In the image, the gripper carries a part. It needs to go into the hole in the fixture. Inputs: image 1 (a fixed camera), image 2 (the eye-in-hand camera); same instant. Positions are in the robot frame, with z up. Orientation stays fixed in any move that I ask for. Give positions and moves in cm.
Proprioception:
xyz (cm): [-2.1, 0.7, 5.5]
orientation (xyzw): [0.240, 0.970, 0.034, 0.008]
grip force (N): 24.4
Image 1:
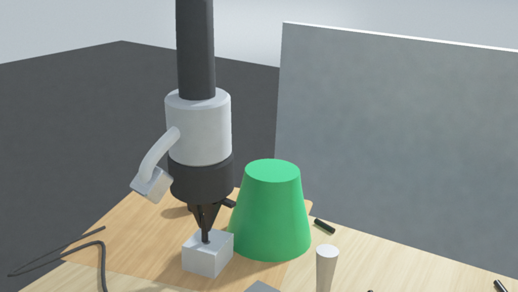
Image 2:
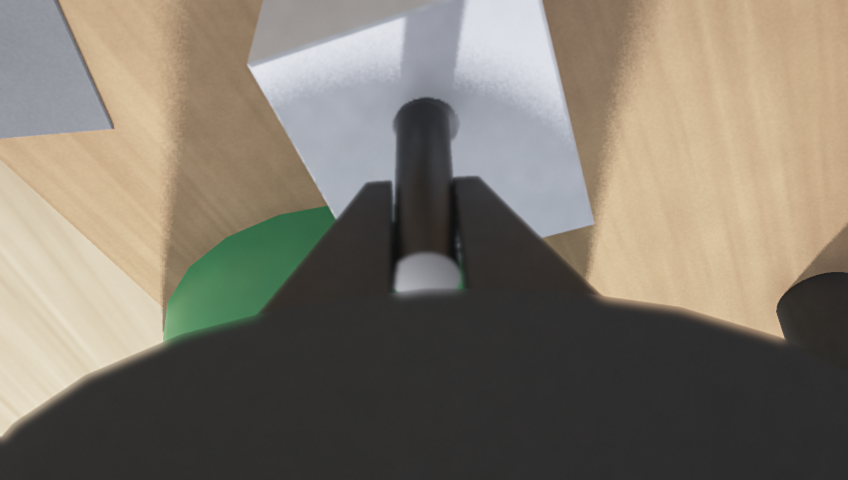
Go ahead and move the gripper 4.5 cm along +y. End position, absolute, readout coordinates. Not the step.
[-2.1, 5.2, 5.5]
